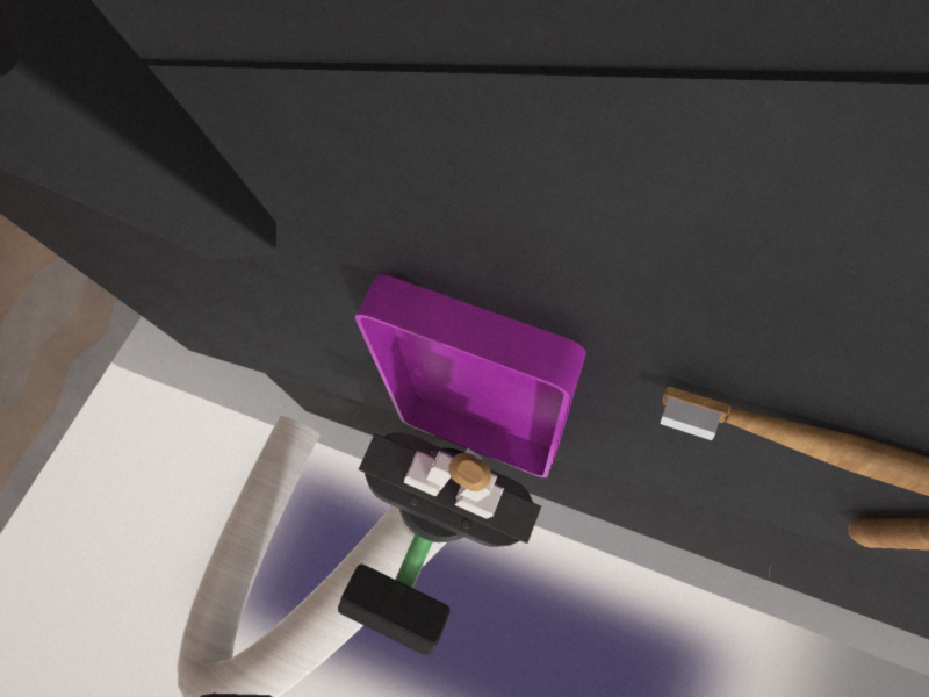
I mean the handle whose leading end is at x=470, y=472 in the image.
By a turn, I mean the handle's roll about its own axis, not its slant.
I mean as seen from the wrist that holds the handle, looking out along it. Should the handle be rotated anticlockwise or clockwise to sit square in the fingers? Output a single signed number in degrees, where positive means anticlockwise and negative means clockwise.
-9
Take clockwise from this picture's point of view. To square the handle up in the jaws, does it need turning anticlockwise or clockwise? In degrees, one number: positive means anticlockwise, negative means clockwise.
9
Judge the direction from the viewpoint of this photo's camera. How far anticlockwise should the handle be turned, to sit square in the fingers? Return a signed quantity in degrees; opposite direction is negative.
9
